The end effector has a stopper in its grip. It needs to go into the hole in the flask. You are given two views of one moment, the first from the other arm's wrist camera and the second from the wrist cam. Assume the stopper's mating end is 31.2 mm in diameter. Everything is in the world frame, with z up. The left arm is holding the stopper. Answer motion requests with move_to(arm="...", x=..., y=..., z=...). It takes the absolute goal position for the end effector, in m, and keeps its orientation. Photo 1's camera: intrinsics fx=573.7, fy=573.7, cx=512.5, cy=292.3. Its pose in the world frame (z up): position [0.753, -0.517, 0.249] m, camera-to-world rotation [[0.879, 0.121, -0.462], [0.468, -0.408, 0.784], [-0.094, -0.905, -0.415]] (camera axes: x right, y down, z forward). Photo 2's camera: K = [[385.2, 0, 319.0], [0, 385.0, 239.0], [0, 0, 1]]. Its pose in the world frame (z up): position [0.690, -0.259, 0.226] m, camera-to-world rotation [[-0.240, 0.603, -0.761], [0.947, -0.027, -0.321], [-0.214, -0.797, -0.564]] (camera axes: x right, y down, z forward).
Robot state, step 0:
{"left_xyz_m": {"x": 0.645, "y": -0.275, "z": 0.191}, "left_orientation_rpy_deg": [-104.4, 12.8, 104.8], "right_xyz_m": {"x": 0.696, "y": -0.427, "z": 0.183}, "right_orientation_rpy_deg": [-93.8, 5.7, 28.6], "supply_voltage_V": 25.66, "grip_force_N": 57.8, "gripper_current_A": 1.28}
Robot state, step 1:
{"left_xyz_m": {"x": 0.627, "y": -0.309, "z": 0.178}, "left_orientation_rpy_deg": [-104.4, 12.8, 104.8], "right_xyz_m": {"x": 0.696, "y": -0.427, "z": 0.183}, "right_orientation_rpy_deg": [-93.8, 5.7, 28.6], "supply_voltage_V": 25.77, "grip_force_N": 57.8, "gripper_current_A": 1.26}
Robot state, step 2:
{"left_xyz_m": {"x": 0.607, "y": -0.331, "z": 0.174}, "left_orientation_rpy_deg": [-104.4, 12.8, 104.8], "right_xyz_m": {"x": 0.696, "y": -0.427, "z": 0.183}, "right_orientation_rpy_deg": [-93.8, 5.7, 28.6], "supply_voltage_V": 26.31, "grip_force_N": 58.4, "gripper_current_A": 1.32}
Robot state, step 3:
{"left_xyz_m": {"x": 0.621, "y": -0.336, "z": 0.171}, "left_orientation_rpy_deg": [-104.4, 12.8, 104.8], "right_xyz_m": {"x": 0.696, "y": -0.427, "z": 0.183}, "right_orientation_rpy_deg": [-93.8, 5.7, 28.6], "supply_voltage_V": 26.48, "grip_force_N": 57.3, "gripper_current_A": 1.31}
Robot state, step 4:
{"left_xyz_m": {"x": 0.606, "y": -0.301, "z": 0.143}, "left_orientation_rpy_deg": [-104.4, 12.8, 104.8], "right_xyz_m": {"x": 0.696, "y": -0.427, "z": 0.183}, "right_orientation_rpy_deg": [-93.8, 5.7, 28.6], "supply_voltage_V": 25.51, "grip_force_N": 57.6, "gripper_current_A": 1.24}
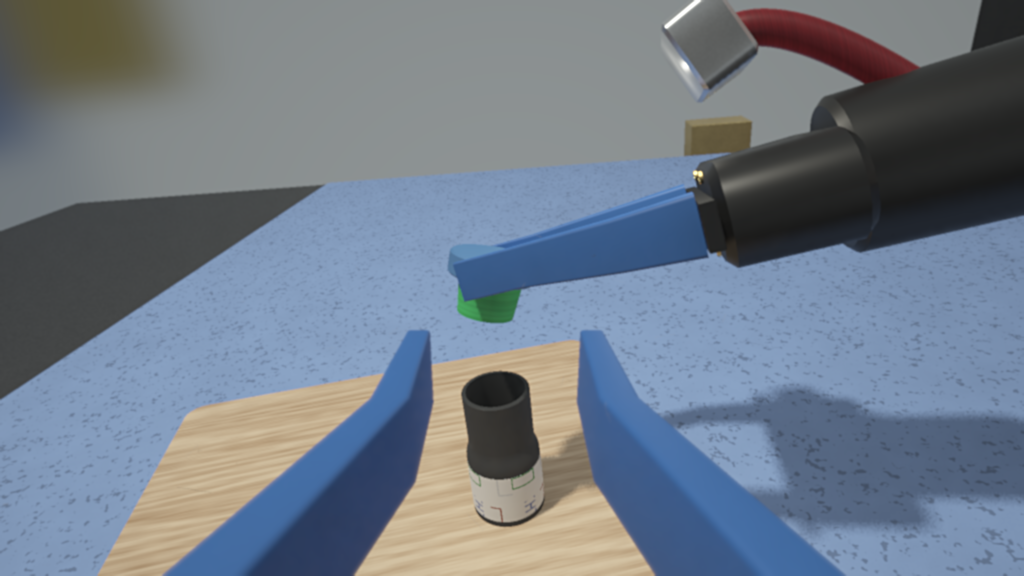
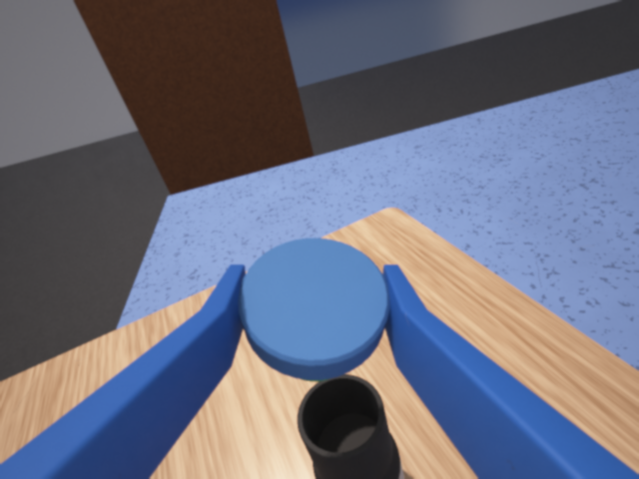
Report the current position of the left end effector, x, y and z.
{"x": 0.606, "y": -0.301, "z": 0.143}
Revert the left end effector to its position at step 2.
move_to(arm="left", x=0.607, y=-0.331, z=0.174)
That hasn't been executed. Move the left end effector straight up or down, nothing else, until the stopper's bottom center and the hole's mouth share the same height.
move_to(arm="left", x=0.606, y=-0.301, z=0.098)
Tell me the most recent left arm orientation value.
[-104.4, 12.8, 104.8]
